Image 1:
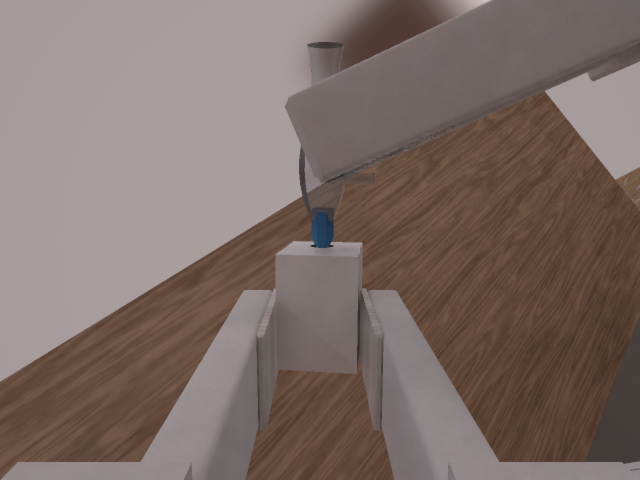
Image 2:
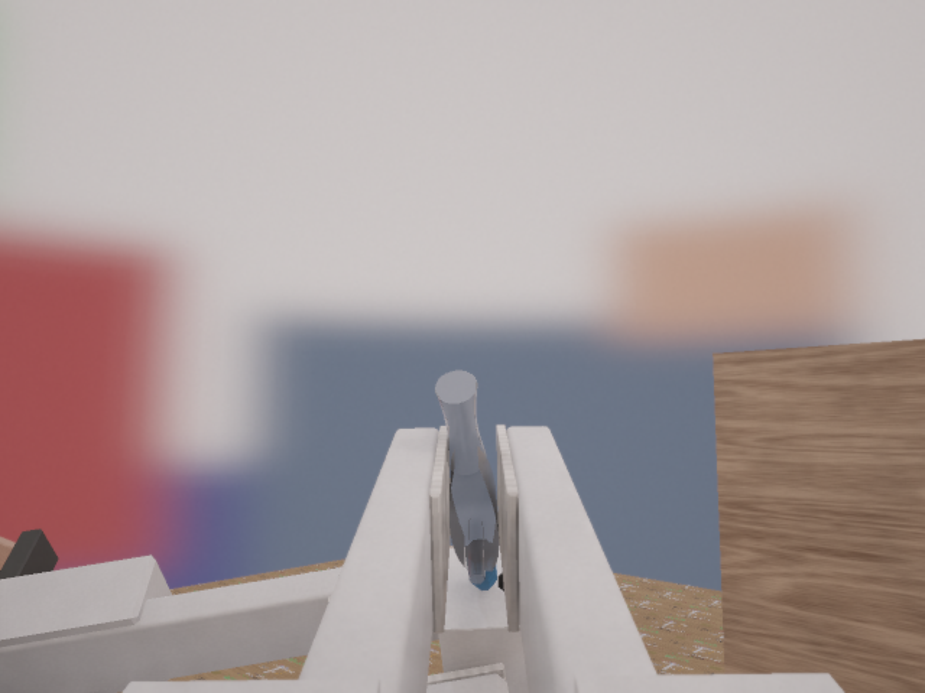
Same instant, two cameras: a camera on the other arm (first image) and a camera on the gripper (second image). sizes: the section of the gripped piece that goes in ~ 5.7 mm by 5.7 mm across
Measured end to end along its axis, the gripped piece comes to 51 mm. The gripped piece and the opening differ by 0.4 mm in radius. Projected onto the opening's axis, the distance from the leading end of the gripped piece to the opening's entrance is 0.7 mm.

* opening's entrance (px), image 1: (322, 245)
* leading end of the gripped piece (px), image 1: (322, 246)
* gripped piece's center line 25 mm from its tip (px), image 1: (323, 151)
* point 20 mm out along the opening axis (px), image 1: (322, 174)
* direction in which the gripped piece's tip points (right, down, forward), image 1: [-0.01, 0.98, 0.18]
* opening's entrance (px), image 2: (513, 581)
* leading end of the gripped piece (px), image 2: (484, 583)
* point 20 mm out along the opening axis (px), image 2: (510, 512)
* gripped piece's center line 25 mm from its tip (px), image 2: (472, 497)
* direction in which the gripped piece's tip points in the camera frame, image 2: [0.11, 0.83, 0.54]
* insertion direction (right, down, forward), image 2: [0.06, 0.85, 0.53]
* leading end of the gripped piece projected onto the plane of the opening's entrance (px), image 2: (484, 585)
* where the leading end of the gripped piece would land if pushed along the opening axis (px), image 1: (322, 249)

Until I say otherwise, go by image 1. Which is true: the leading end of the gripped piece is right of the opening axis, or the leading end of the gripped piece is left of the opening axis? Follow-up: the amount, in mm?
right, 0.1 mm

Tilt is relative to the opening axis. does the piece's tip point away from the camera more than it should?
yes

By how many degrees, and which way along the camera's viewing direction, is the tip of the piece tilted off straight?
2.7° away from the camera

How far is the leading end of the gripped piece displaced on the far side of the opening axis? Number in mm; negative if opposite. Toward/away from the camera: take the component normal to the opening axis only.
-6.1
